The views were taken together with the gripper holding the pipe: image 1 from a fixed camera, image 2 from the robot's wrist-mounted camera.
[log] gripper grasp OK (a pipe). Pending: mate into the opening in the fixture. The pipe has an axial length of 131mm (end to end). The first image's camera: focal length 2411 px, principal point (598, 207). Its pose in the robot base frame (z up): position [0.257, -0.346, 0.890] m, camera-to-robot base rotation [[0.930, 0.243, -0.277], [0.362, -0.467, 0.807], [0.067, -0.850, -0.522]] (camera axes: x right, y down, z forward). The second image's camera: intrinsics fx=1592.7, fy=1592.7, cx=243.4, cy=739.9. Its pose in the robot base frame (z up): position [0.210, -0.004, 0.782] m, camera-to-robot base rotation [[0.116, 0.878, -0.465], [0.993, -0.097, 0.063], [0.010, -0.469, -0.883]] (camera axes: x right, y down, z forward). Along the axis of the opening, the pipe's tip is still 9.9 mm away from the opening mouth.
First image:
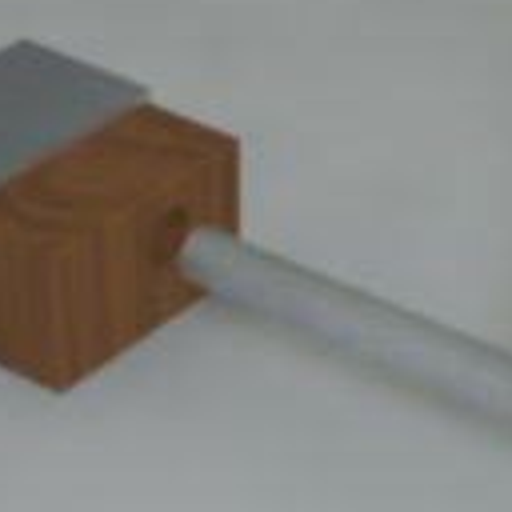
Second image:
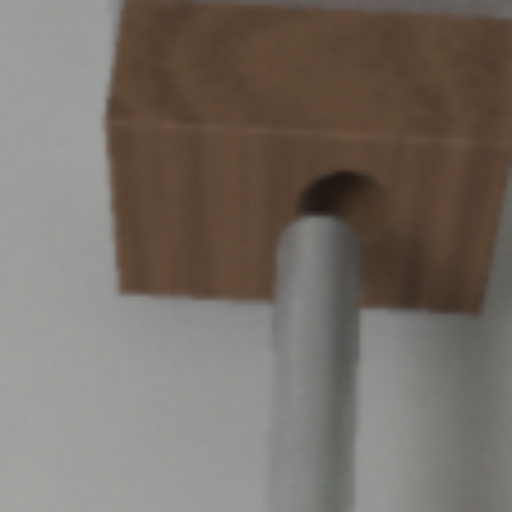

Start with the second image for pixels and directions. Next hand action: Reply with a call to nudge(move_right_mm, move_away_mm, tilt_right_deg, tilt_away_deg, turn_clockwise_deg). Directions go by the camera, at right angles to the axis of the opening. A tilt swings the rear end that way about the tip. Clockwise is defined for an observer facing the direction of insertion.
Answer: nudge(3.5, 1.9, 0, 0, 0)
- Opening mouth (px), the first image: (172, 238)
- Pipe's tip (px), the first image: (197, 253)
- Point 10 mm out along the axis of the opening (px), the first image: (209, 253)
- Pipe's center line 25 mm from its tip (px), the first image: (292, 293)
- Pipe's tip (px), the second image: (320, 248)
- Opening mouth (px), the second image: (346, 210)
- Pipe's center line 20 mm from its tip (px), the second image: (314, 353)
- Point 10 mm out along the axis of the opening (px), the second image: (343, 259)
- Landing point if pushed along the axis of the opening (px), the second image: (323, 199)
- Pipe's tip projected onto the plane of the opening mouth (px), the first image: (161, 237)
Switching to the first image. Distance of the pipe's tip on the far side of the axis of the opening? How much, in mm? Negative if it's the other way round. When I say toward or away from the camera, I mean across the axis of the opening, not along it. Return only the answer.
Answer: -4
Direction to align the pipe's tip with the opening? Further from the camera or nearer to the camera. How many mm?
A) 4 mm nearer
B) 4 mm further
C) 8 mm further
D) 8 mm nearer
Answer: B
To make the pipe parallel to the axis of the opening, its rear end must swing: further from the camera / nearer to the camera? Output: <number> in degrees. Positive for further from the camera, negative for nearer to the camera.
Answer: -1
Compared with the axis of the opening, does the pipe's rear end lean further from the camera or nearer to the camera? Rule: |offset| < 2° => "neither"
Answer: neither
